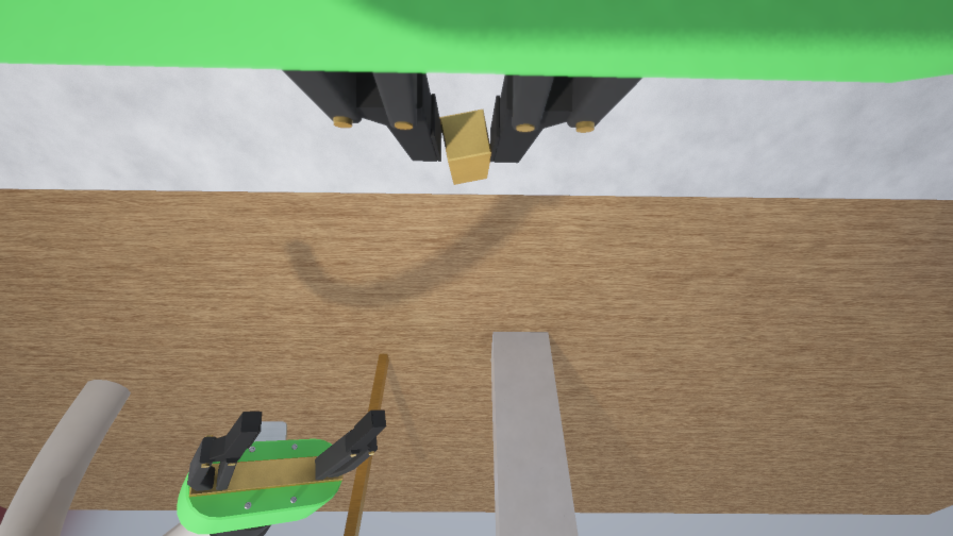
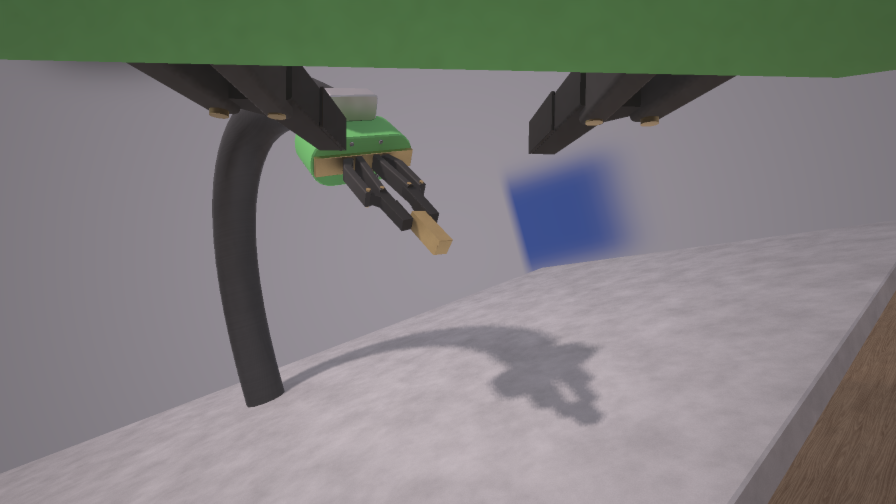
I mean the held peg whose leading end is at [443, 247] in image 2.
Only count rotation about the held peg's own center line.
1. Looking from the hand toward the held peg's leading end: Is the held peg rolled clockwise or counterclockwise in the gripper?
Counterclockwise
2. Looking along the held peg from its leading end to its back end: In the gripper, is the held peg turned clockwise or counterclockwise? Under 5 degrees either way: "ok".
Clockwise
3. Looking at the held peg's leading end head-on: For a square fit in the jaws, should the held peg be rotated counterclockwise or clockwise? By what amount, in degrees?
Counterclockwise, 12 degrees
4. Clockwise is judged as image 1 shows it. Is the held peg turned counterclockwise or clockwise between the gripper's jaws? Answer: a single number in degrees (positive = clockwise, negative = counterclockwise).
-12
